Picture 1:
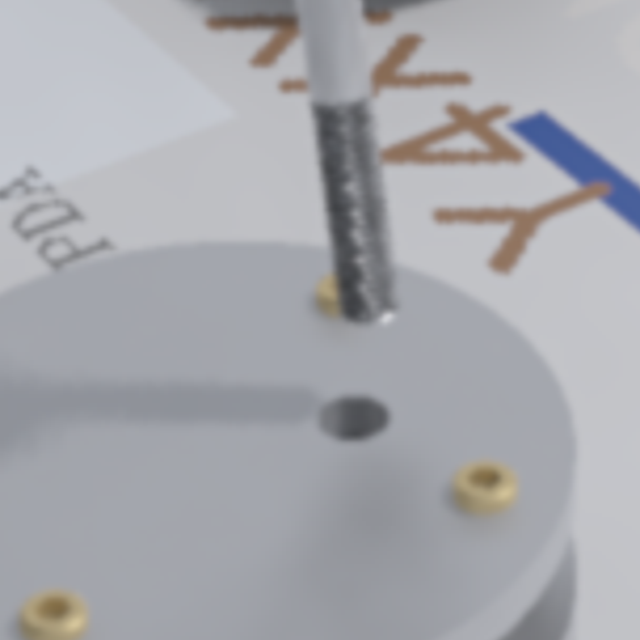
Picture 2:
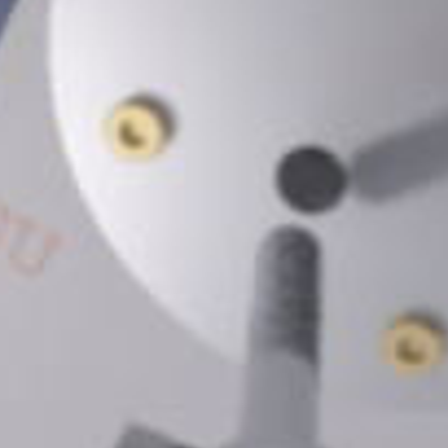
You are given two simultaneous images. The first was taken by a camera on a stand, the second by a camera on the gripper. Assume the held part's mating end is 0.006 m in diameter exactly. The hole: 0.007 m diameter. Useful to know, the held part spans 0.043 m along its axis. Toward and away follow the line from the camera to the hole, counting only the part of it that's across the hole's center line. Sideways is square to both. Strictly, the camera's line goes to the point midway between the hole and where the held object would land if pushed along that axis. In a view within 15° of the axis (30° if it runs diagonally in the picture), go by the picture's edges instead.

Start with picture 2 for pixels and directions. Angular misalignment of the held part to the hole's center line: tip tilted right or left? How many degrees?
left, 9 degrees

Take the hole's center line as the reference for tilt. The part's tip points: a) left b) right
a

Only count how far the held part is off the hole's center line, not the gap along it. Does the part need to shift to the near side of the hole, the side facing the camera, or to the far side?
near
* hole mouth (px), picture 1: (353, 418)
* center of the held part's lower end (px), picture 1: (369, 311)
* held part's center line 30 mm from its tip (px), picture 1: (331, 19)
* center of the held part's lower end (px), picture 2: (290, 253)
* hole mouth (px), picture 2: (310, 180)
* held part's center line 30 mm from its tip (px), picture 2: (277, 435)
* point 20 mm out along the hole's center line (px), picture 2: (272, 257)
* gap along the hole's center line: 10.2 mm
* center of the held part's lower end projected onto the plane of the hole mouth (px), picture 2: (308, 214)
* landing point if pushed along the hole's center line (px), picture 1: (373, 398)

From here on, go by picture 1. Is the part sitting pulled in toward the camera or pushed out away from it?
Pushed out away from the camera, 2.8 mm.

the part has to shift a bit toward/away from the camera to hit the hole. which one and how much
toward, 2.8 mm
